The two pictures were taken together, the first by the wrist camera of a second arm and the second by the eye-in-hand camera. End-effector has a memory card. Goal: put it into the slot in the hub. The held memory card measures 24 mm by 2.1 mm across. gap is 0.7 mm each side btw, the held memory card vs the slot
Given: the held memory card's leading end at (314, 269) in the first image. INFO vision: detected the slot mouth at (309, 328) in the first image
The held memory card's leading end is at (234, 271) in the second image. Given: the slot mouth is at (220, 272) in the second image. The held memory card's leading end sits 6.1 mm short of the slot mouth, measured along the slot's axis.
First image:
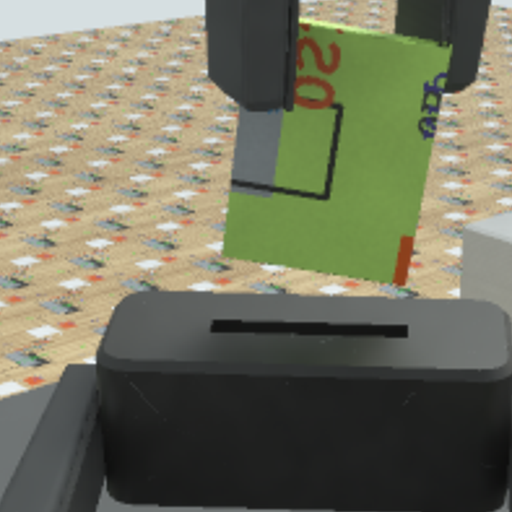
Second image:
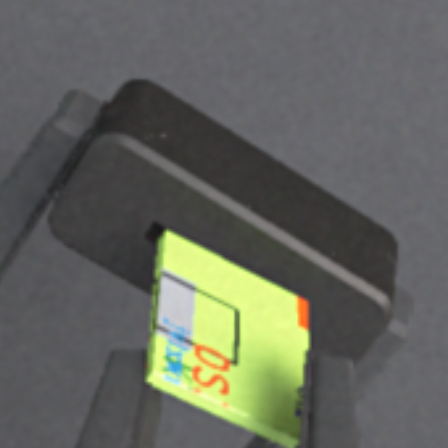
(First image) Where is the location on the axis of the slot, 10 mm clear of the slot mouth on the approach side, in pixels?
(309, 257)
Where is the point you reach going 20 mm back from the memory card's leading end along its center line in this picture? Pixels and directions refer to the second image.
(231, 356)
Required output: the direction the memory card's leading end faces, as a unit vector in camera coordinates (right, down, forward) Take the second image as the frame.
[-0.03, -0.64, 0.77]
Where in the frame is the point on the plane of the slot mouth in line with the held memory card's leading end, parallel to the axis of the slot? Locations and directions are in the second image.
(239, 250)
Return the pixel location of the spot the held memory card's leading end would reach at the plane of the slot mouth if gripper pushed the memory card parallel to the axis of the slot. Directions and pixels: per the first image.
(314, 311)
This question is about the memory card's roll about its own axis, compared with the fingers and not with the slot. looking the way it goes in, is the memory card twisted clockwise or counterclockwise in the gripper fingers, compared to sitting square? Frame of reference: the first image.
clockwise
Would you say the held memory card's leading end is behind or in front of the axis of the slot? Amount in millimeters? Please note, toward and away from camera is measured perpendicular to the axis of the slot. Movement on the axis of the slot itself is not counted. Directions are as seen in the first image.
behind, 5.0 mm
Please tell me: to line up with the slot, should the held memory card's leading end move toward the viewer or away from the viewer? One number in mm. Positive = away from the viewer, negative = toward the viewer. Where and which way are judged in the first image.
-5.0
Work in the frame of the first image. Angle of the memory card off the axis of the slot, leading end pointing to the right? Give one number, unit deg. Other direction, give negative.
-8
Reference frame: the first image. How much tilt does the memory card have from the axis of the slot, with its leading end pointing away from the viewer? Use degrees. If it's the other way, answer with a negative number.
+1
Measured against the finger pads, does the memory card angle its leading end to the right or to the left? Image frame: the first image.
left
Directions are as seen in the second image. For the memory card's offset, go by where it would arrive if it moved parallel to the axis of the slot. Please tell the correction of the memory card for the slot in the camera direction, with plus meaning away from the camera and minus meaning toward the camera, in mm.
+4.6 mm
